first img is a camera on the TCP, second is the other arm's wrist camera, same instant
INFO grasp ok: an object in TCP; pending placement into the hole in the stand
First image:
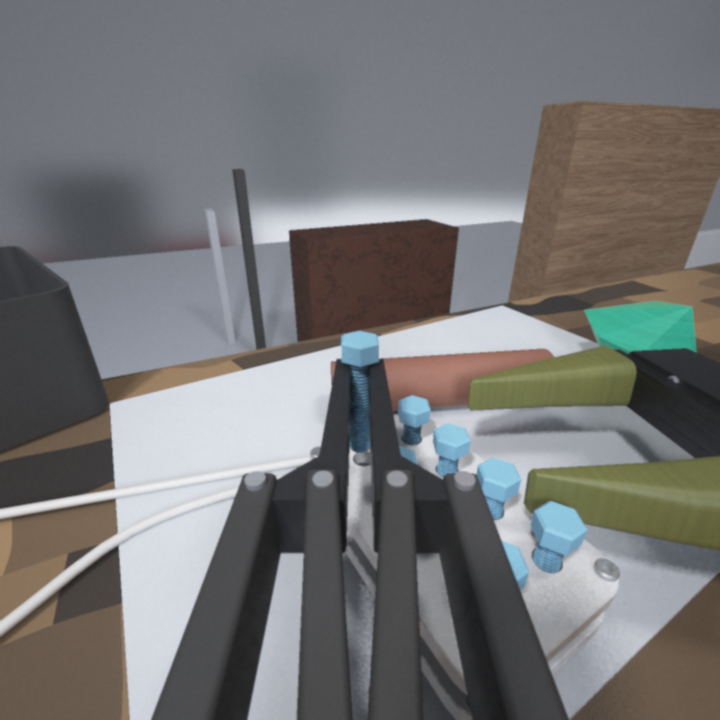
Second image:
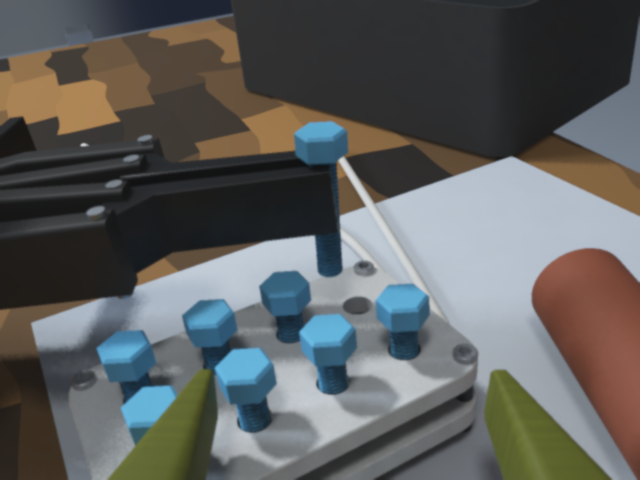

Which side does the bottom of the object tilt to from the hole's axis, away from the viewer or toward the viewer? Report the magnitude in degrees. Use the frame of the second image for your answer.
0°
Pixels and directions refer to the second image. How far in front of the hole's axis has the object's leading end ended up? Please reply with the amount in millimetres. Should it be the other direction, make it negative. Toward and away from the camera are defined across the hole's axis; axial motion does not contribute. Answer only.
-2.1
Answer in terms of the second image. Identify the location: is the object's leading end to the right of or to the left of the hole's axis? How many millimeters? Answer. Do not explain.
7.4 mm left
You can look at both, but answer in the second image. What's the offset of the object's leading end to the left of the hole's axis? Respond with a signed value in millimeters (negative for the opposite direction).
+7.4
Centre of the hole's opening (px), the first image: (363, 458)
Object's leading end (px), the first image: (359, 447)
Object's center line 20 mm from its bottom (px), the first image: (359, 403)
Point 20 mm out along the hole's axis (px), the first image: (363, 419)
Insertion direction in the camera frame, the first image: [0.00, 0.88, 0.47]
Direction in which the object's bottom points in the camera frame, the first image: [0.00, 0.90, 0.45]
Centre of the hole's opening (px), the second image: (357, 305)
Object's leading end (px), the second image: (330, 270)
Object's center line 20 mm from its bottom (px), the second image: (326, 213)
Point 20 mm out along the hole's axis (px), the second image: (353, 251)
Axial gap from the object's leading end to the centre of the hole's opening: 12.5 mm
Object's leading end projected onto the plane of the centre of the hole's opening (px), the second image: (333, 303)
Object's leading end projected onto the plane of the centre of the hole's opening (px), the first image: (359, 471)
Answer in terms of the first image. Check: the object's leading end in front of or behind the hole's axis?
In front
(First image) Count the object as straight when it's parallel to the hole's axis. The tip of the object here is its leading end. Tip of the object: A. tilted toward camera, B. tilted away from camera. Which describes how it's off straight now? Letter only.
A
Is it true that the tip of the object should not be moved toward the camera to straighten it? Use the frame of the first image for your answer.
Yes
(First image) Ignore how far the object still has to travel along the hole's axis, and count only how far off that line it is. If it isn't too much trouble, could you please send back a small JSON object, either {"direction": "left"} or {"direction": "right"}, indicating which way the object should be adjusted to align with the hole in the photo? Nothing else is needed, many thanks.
{"direction": "right"}
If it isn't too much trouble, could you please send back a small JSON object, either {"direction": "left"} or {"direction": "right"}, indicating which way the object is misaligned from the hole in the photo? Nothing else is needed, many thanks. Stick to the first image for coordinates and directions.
{"direction": "left"}
